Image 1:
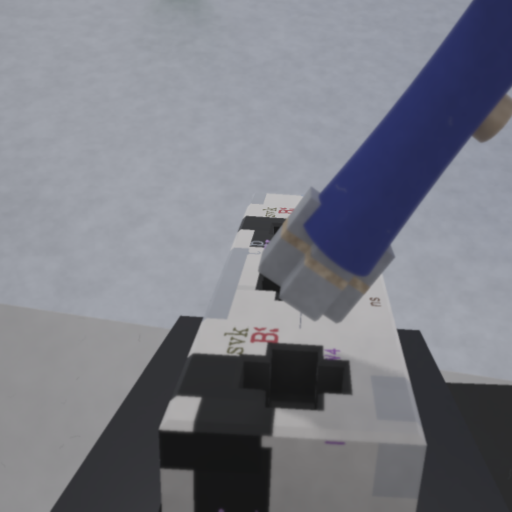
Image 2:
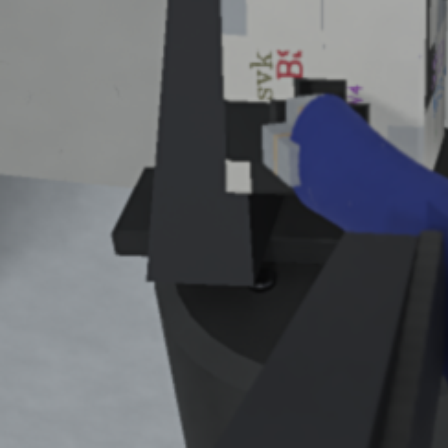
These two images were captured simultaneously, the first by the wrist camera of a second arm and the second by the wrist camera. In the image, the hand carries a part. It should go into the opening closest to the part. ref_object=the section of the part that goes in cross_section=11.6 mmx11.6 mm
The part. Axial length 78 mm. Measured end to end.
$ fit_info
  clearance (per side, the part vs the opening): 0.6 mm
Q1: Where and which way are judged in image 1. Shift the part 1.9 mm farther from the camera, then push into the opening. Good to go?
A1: No. That move goes the wrong way. Swing the part's tail end 33° left, pivoting on its leading end. Shift the part 1.9 mm closer to the camera. Then push it straight in.
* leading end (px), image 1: [298, 289]
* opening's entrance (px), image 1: [293, 373]
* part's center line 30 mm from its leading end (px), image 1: [467, 75]
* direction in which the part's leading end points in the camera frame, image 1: [-0.59, 0.76, 0.28]
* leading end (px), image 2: [304, 137]
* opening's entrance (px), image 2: [320, 126]
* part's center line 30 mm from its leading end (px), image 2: [400, 211]
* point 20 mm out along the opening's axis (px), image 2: [288, 176]
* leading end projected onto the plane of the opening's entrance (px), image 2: [320, 113]
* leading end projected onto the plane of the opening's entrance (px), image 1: [293, 364]

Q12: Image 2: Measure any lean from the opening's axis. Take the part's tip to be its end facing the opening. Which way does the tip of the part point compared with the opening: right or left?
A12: Left

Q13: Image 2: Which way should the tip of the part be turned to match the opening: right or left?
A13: Right

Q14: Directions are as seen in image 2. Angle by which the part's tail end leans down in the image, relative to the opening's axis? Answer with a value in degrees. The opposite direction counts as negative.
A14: 0
